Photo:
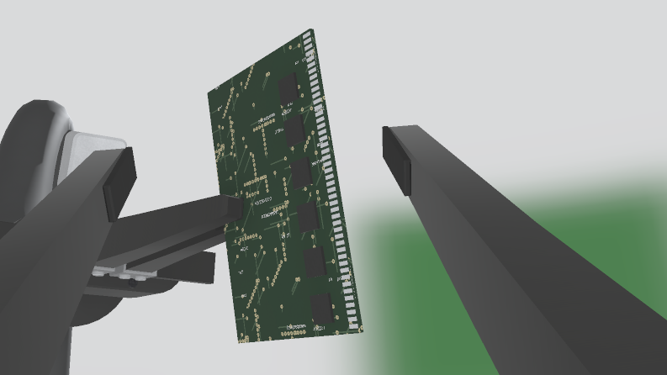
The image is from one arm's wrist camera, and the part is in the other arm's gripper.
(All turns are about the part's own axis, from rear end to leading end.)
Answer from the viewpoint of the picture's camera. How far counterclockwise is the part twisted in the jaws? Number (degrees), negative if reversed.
12
